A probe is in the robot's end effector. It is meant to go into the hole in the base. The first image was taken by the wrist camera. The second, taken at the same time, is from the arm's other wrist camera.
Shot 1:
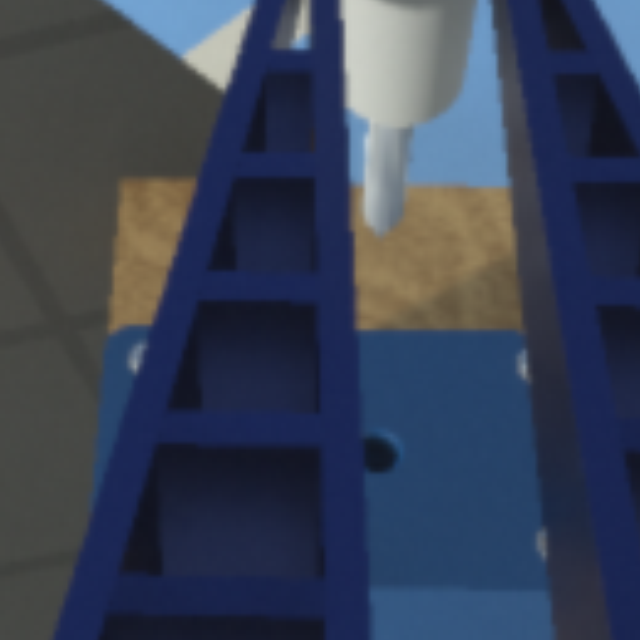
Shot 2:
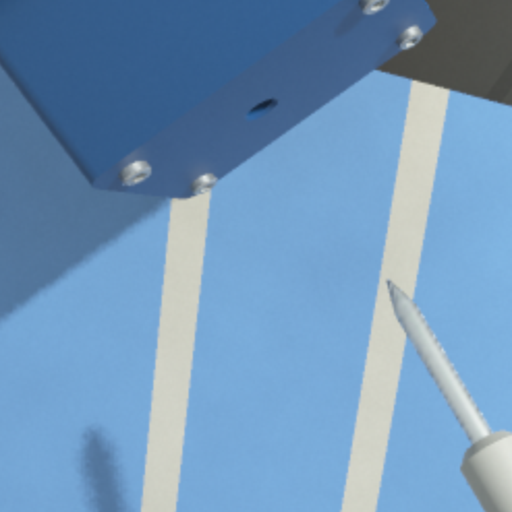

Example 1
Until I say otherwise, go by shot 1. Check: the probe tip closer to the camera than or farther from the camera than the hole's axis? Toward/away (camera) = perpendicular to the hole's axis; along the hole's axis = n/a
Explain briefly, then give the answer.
Shot 1: tip at (380, 235), hole at (376, 450)
Shot 2: tip at (387, 279), hole at (261, 109)
Let g be the gap along the axis, d the offset away from shot 1's camera, and s the offset to the right in shot 1
s ≈ -0.9 mm
In shot 1 it looks 21.1 mm out along the axis: 0.61 g + 0.79 d = 21.1
In shot 2 it looks 31.0 mm out along the axis: 0.96 g + 0.28 d + 0.04 s = 31.0
Solving: g = 31.7 mm, d = 2.3 mm
So: Farther
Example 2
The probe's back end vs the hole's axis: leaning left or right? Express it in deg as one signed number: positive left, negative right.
-1
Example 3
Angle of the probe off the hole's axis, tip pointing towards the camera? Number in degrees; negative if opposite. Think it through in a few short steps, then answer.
Tip at (380, 235)
30 mm back along its center line: (394, 93)
If it were straight, that would be at (392, 10)
The difference has a component of 70.2 px closer to the camera
At about 7.34 px/mm, that's 70.2 / 7.34 = 9.6 mm
Its back end leans asin(9.6 / 30) = 19° that way, so its tip points farther from the camera
So: -19
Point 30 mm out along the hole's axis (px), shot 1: (387, 263)
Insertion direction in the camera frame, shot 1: [0.01, 0.79, 0.61]
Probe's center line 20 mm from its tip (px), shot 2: (446, 378)
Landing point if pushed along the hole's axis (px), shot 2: (270, 108)
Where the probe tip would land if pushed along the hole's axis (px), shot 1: (368, 434)
